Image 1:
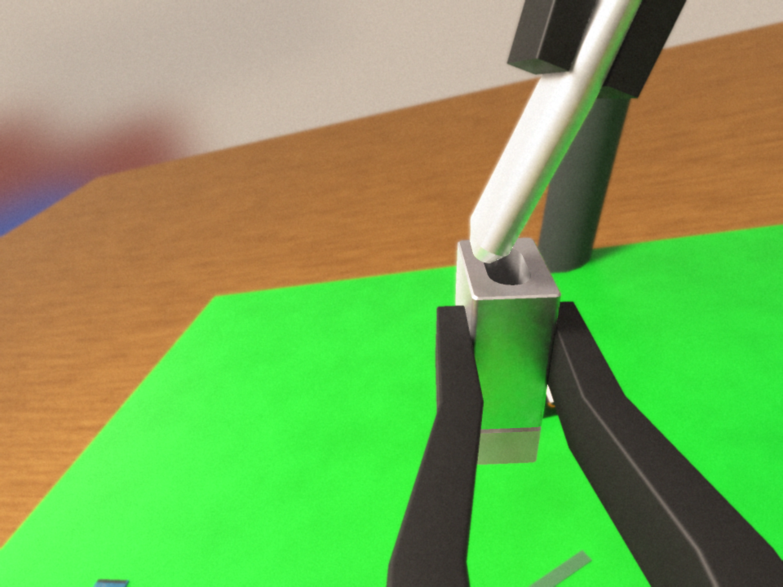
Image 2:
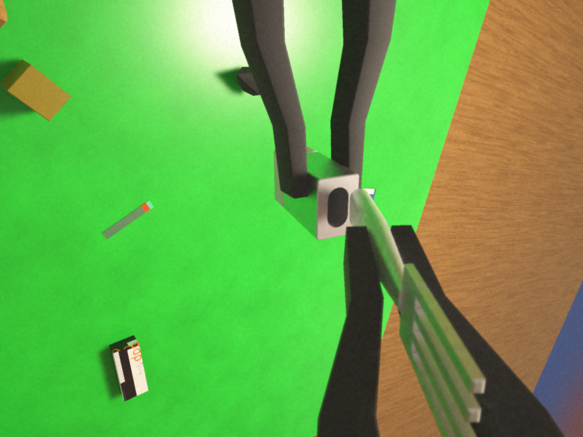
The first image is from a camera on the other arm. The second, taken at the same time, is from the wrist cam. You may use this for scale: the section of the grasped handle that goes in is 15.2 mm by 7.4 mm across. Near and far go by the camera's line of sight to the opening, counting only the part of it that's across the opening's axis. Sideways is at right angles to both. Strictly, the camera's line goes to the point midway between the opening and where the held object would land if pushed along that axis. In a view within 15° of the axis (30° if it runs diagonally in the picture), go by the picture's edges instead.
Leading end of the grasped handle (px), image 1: [481, 250]
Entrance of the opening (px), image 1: [505, 264]
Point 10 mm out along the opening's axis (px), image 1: [509, 222]
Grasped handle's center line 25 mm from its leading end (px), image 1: [538, 142]
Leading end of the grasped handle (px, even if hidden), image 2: [357, 204]
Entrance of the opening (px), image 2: [338, 207]
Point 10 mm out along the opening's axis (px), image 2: [350, 217]
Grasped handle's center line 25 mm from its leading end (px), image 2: [369, 228]
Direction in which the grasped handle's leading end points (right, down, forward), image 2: [-0.01, -0.33, 0.94]
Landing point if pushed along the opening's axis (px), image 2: [351, 200]
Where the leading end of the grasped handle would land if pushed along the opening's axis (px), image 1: [480, 270]
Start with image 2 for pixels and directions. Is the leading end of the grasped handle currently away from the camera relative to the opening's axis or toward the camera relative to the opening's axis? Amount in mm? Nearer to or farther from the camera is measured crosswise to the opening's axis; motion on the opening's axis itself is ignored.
3.2 mm away
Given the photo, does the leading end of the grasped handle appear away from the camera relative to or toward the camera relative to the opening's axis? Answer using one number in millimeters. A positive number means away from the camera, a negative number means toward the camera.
3.2
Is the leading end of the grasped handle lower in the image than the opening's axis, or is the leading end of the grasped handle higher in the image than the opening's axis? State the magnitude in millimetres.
5.3 mm higher
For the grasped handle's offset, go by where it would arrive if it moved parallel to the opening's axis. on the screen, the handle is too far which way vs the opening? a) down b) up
b
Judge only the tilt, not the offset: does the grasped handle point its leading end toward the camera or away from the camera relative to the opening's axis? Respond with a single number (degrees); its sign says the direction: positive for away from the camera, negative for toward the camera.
19
